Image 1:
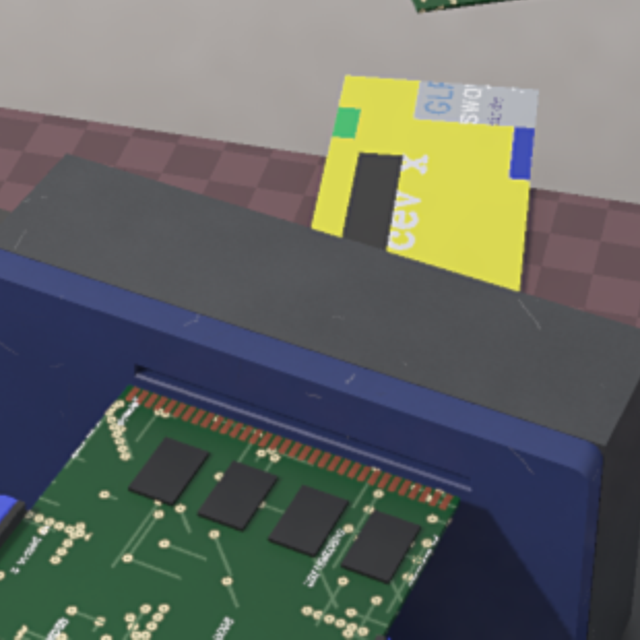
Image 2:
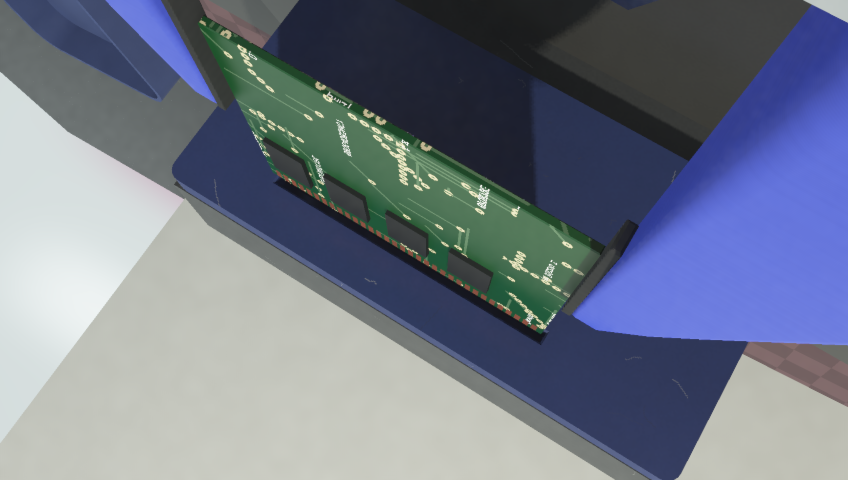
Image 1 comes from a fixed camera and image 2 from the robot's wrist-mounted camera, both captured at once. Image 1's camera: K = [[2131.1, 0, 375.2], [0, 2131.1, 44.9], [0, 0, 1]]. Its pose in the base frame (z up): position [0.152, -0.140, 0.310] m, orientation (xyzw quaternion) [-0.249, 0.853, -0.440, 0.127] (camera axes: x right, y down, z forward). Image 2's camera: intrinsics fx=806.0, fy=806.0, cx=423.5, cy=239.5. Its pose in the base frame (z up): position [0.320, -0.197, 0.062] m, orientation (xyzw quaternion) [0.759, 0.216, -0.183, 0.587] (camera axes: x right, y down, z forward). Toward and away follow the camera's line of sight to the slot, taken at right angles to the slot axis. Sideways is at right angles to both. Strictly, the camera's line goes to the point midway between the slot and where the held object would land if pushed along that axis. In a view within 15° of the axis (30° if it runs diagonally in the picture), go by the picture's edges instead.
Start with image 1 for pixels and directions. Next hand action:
It's lined up and straight, so slide it straight in.
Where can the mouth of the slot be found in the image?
(298, 425)
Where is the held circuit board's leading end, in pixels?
(290, 441)
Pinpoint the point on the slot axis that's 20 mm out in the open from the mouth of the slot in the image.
(248, 499)
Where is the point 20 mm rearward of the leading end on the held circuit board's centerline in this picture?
(239, 516)
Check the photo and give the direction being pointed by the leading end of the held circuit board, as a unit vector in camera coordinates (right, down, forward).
[0.42, -0.52, 0.74]
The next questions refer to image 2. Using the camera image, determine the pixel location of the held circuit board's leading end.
(404, 248)
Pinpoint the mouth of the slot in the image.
(406, 254)
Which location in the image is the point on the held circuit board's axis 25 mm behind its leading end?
(401, 210)
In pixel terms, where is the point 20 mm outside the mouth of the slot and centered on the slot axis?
(404, 227)
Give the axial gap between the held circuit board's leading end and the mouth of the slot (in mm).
4
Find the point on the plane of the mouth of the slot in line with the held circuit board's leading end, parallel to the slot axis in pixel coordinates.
(405, 253)
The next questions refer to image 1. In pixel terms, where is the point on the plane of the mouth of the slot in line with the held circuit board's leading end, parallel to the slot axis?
(300, 427)
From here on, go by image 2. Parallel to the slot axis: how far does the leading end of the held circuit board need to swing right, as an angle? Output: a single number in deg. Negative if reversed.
-0.3
